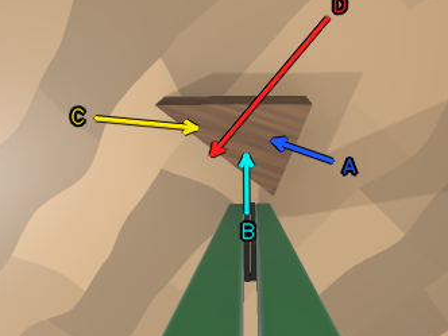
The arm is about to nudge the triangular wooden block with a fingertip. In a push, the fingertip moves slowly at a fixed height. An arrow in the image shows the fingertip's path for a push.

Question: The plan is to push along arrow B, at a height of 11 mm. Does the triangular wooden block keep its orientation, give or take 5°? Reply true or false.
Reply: false
